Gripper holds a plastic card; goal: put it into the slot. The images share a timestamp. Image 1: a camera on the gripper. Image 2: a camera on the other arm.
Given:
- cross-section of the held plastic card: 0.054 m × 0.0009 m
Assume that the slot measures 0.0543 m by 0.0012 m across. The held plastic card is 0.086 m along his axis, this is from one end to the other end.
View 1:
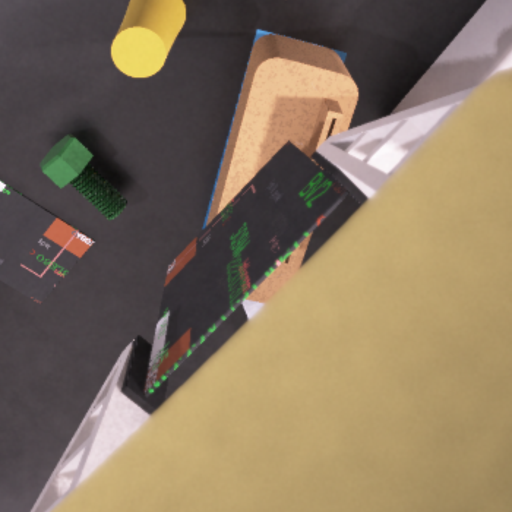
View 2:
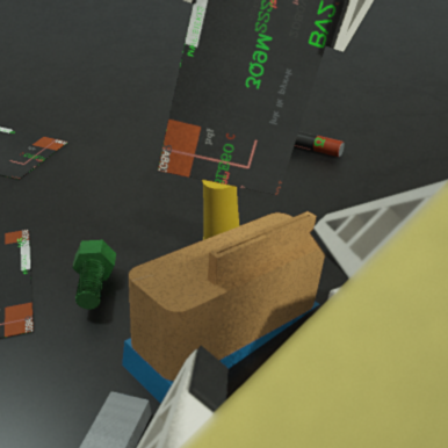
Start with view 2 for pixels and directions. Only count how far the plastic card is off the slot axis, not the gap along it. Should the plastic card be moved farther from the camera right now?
No
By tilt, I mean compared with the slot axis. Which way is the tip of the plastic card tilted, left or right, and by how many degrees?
Left, 10 degrees
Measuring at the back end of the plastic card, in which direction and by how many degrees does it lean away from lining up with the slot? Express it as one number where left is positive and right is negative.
-10°
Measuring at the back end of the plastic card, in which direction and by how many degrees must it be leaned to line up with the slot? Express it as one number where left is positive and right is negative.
+10°
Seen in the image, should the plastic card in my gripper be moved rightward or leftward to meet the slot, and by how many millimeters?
Rightward, 21.4 mm
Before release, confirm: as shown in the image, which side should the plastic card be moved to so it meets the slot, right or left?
Right
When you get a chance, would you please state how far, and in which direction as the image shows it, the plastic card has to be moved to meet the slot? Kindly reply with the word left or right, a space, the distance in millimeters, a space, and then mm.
right 21.4 mm
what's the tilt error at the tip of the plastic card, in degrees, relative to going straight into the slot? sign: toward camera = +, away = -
+12°
